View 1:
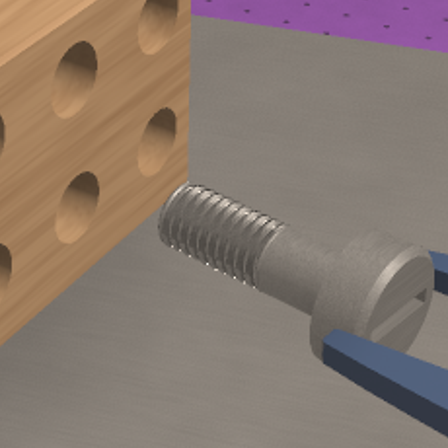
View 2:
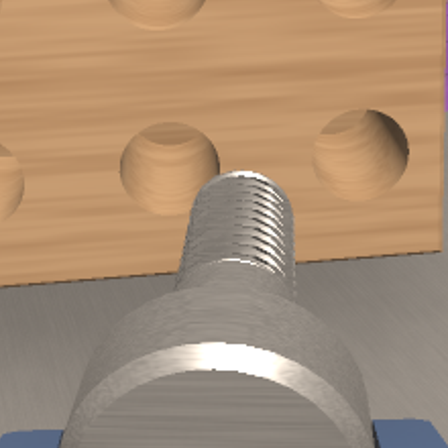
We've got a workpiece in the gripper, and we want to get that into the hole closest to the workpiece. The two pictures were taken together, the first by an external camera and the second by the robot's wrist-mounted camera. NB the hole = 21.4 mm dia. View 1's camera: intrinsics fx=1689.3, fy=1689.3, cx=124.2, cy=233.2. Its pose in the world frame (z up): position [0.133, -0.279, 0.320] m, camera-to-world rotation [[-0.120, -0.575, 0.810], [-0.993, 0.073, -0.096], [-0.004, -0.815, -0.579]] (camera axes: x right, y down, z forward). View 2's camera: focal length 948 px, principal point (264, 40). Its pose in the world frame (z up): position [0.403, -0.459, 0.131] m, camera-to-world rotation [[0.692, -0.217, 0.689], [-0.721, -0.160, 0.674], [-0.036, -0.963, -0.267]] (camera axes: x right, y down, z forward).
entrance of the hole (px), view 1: (77, 207)
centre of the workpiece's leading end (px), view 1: (178, 212)
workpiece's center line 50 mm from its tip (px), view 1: (326, 282)
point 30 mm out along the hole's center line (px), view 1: (167, 242)
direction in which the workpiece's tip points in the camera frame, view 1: [-0.76, -0.37, 0.53]
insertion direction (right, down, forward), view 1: [-0.83, -0.32, 0.45]
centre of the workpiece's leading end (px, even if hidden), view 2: (242, 216)
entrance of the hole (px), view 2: (170, 169)
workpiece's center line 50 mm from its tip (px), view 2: (226, 376)
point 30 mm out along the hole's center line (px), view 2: (170, 233)
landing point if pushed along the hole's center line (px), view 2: (233, 164)
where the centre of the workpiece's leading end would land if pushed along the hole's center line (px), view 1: (104, 185)
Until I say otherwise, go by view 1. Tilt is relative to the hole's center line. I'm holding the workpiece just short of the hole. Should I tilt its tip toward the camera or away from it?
Toward the camera.
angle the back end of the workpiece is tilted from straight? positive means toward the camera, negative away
+5.1°
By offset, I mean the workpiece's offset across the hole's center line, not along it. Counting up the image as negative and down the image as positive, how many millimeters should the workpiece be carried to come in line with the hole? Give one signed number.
+8.7 mm
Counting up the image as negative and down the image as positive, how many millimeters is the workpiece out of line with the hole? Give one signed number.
-8.7 mm
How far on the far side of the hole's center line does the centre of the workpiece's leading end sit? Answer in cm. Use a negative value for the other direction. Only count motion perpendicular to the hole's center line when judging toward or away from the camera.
1.06
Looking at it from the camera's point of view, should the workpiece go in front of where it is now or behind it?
front
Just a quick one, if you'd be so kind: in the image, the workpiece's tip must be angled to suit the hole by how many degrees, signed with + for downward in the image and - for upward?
+4.3°
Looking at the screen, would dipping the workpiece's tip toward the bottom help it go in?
Yes
